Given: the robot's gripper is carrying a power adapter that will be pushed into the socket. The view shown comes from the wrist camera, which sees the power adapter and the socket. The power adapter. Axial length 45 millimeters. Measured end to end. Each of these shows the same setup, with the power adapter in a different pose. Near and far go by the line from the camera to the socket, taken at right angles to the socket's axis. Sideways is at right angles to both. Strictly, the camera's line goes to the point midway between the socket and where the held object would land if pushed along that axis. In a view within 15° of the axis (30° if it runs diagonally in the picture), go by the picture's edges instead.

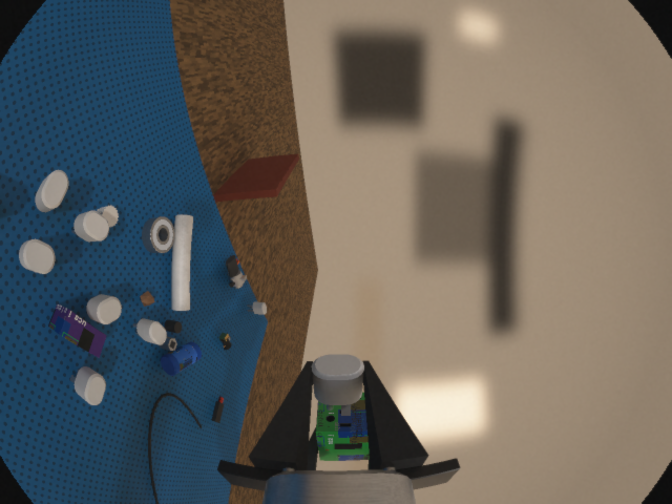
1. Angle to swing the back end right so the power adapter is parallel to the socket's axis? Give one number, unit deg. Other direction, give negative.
0

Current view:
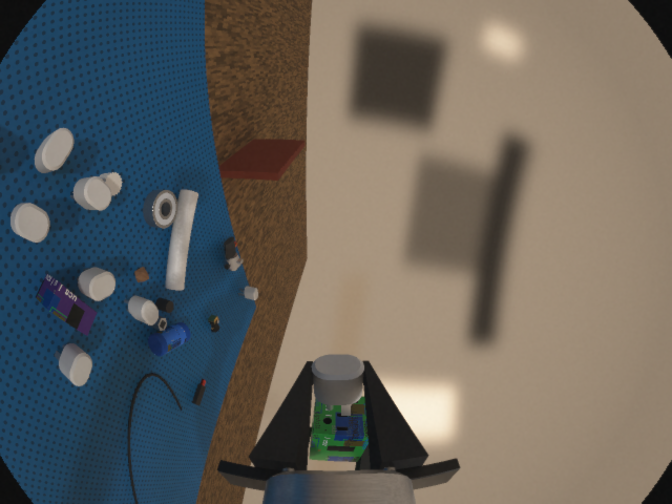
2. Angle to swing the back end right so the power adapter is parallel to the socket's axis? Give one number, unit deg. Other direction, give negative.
8

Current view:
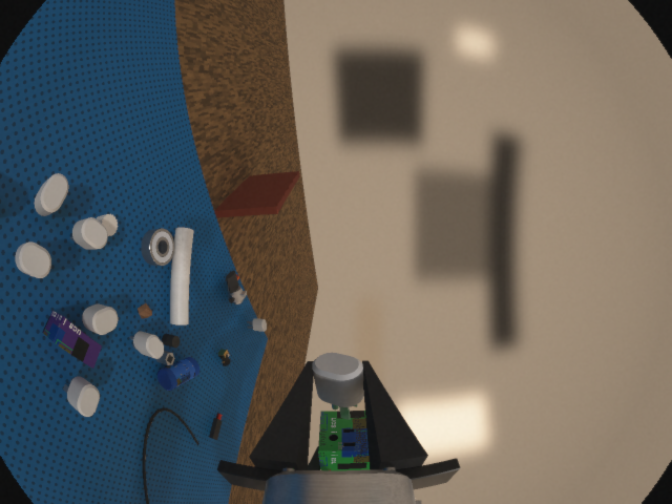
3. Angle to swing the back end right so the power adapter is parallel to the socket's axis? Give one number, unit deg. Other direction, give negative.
5

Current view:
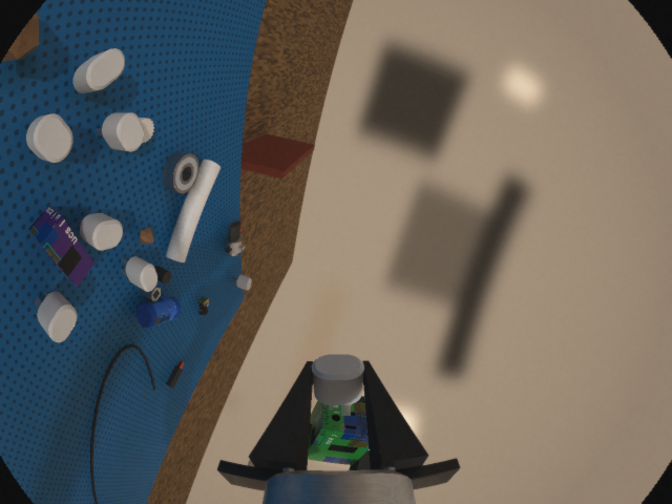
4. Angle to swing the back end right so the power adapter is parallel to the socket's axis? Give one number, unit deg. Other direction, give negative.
17

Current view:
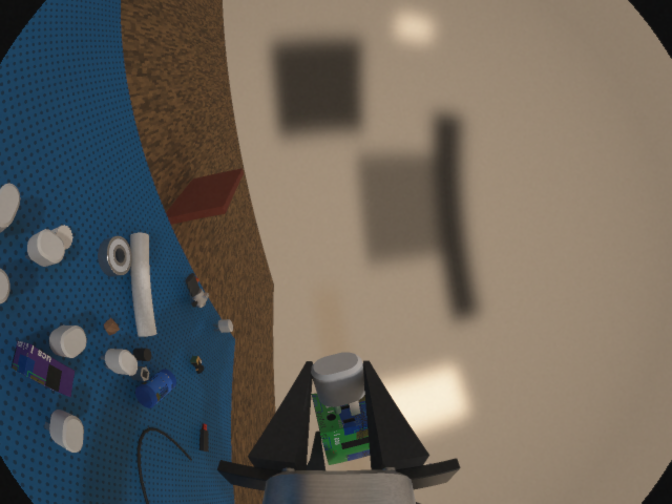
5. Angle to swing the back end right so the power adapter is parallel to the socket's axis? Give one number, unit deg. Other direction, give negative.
5

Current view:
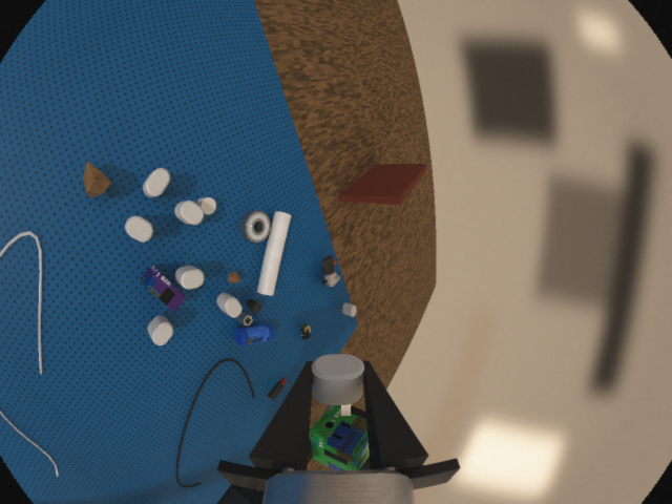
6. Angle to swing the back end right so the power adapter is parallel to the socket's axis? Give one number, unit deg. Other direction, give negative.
1

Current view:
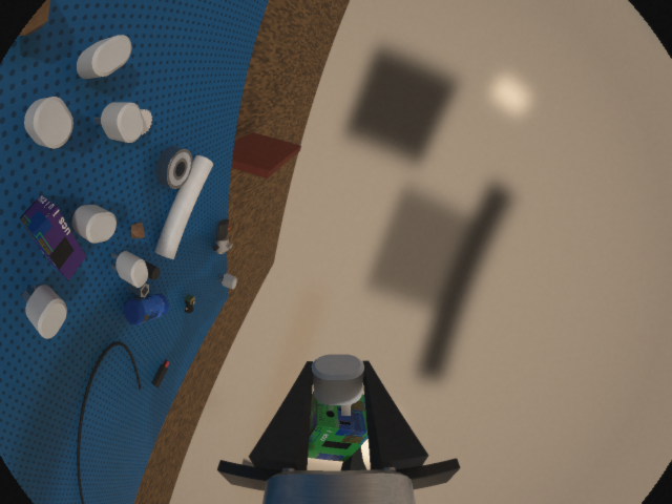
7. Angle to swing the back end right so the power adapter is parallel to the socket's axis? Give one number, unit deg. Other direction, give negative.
18

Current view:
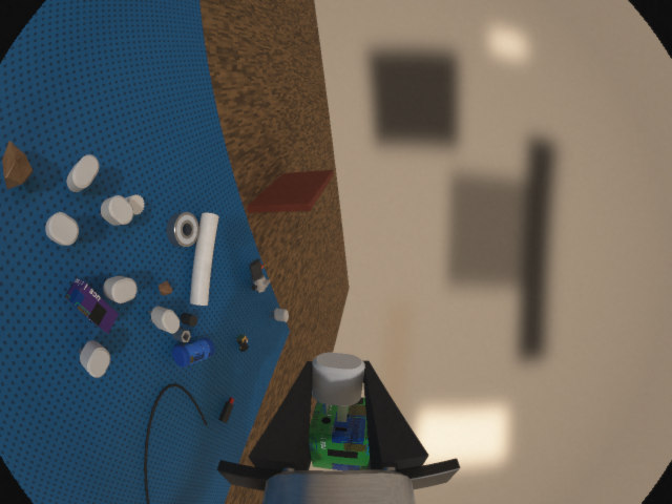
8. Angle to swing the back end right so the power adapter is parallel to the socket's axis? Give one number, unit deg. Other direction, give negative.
-3
